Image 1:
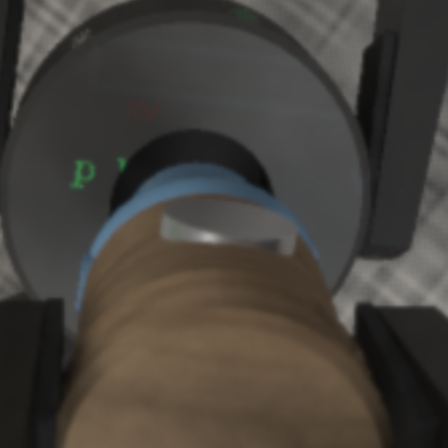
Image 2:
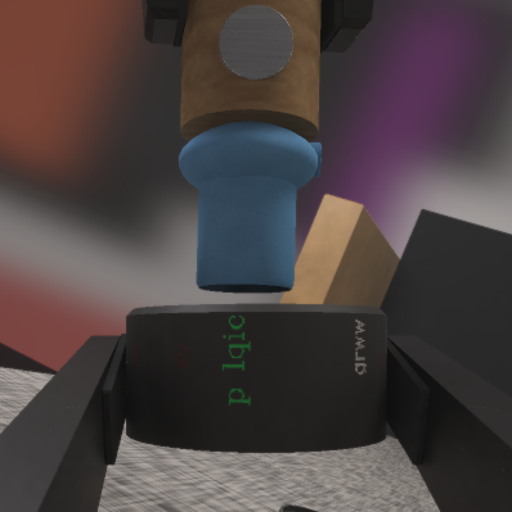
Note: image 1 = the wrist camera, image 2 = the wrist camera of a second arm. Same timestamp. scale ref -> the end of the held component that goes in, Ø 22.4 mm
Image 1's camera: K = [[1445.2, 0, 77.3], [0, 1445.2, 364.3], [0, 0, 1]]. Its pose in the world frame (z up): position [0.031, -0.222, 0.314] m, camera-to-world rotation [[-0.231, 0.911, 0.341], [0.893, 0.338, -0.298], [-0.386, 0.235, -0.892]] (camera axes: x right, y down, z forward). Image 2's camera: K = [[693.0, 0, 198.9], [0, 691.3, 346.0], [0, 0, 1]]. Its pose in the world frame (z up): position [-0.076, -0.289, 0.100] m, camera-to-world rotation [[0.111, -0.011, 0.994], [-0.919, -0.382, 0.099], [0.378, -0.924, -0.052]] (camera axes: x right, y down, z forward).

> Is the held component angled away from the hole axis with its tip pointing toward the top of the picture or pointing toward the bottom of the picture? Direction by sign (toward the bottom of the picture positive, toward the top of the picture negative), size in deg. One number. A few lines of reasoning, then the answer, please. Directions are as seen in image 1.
Tip at (195, 233)
50 mm back along its center line: (208, 352)
If it were straight, that would be at (220, 343)
The difference has a component of 8.8 px toward the bottom of the picture
At about 7.94 px/mm, that's 8.8 / 7.94 = 1.1 mm
Its rear end leans asin(1.1 / 50) = 1° that way, so its tip points toward the top of the picture
Answer: -1
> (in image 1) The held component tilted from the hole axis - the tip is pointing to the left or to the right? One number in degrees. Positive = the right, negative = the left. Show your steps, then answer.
Tip at (195, 233)
50 mm back along its center line: (208, 352)
If it were straight, that would be at (220, 343)
The difference has a component of 12.1 px to the left
At about 8.44 px/mm, that's 12.1 / 8.44 = 1.4 mm
Its rear end leans asin(1.4 / 50) = 2° that way, so its tip points to the right
Answer: 2
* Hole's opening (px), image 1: (192, 211)
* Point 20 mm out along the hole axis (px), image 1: (200, 246)
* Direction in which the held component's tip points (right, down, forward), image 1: [0.05, -0.37, 0.93]
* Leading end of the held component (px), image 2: (244, 288)
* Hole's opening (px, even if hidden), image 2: (247, 310)
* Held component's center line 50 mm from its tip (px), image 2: (250, 72)
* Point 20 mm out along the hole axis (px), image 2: (248, 221)
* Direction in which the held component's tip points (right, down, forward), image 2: [-0.03, 1.00, -0.01]
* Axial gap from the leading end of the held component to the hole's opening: 4.9 mm
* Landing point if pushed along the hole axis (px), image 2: (244, 310)
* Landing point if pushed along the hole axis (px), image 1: (193, 225)
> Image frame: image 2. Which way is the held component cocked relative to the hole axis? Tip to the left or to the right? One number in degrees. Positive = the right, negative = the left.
-1
